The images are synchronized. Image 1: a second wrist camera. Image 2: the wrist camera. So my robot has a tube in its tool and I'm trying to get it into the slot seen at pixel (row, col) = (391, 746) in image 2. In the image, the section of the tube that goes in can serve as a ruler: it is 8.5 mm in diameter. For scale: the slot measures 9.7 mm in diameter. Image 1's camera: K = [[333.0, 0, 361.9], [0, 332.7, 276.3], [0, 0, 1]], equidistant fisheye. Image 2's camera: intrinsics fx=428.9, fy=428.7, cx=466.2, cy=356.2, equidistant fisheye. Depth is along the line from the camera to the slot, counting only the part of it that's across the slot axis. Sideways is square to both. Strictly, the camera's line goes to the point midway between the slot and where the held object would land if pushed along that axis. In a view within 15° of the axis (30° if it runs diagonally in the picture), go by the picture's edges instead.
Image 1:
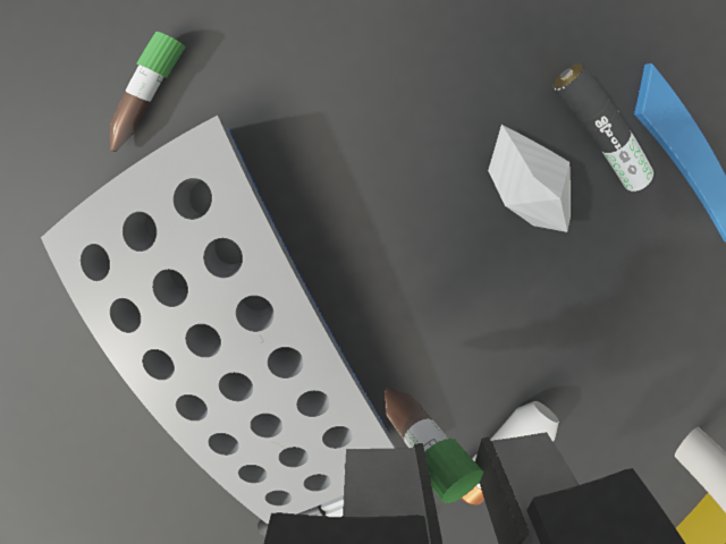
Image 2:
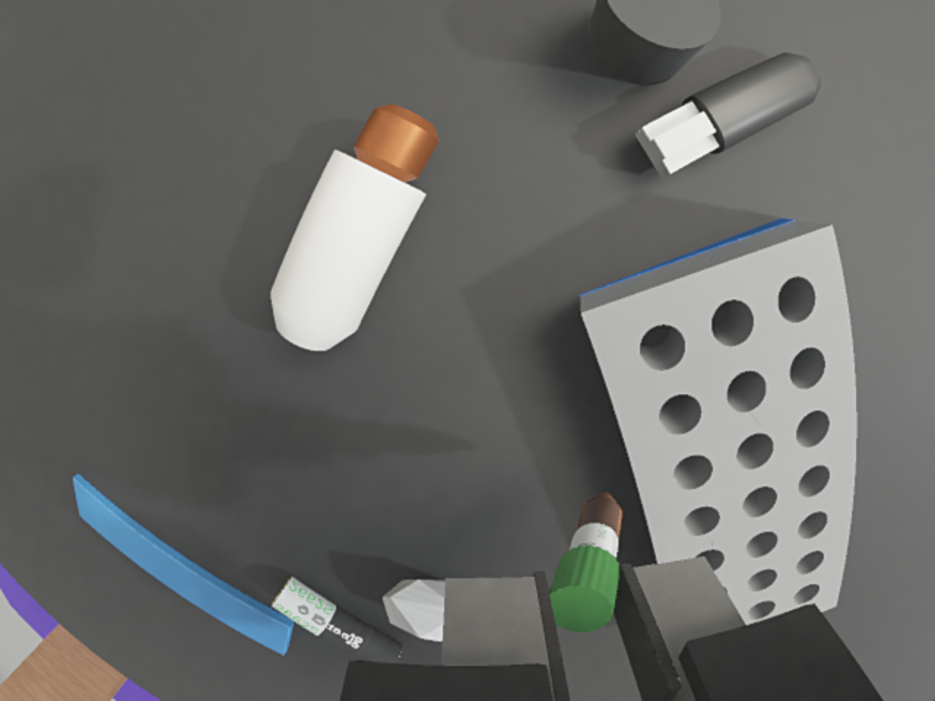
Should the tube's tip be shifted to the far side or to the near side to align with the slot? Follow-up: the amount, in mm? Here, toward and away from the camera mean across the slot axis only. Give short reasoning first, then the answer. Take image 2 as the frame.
Image 2: tip at (605, 495), slot at (746, 391)
Image 1: tip at (388, 390), slot at (293, 457)
Let g be the gap along the axis, d the offset away from image 2's camera, and s the offset to the right in image 2
s ≈ -37.4 mm
In image 2 it looks -2.3 mm out along the axis: 0.53 g + 0.79 d + 0.31 s = -2.3
In image 1 it looks -15.1 mm out along the axis: 0.71 g - 0.6 d + 0.36 s = -15.1
Solving: g = 4.9 mm, d = 8.5 mm
Answer: Near side, 8.5 mm
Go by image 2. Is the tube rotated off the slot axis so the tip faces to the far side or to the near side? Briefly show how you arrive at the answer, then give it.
Tip at (605, 495)
30 mm back along its center line: (585, 584)
If it were straight, that would be at (605, 599)
The difference has a component of 18.5 px to the near side
At about 3.96 px/mm, that's 18.5 / 3.96 = 4.7 mm
Its tail end leans asin(4.7 / 30) = 9° that way, so its tip points to the far side
Answer: Far side
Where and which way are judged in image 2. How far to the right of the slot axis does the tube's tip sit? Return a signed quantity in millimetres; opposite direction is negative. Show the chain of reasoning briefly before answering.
Tip at (605, 495), slot at (746, 391)
Gap along the axis ≈ 4.9 mm
Pushed straight in, it lands at (604, 483)
Its miss has a component of 166.7 px left
Scale that way ≈ 4.46 px/mm
Offset = 166.7 / 4.46 = 37.4 mm
Answer: -37.4
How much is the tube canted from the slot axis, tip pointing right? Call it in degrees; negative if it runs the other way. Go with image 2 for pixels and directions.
4
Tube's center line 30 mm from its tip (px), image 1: (447, 467)
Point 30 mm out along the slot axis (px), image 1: (305, 535)
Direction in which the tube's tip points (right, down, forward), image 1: [-0.38, -0.33, 0.86]
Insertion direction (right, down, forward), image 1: [-0.25, -0.25, 0.94]
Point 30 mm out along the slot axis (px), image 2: (804, 467)
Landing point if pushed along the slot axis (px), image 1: (382, 381)
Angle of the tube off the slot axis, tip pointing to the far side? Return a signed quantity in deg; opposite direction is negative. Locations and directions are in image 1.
-7
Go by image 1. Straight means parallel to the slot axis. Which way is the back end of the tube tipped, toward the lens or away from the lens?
Away from the lens
